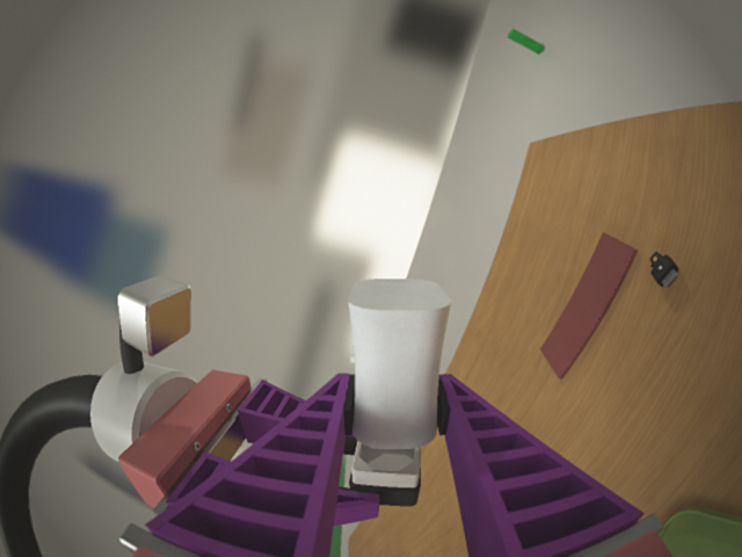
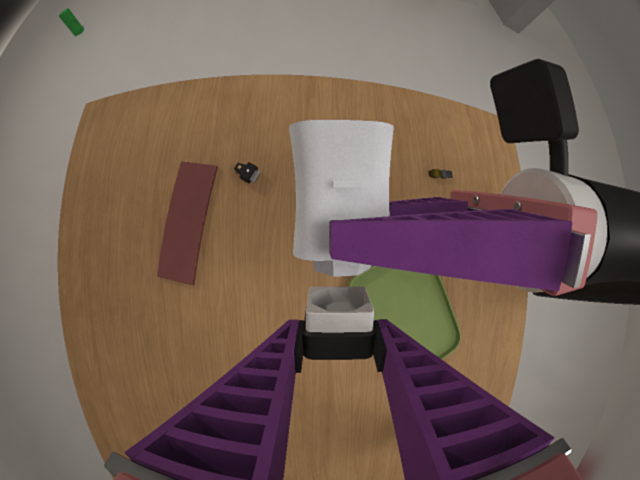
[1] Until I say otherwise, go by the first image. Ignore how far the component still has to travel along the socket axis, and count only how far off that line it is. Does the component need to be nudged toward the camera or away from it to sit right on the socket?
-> Away from it
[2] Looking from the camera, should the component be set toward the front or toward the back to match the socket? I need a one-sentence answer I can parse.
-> It should be set toward the back.
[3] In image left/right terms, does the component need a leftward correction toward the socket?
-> Yes
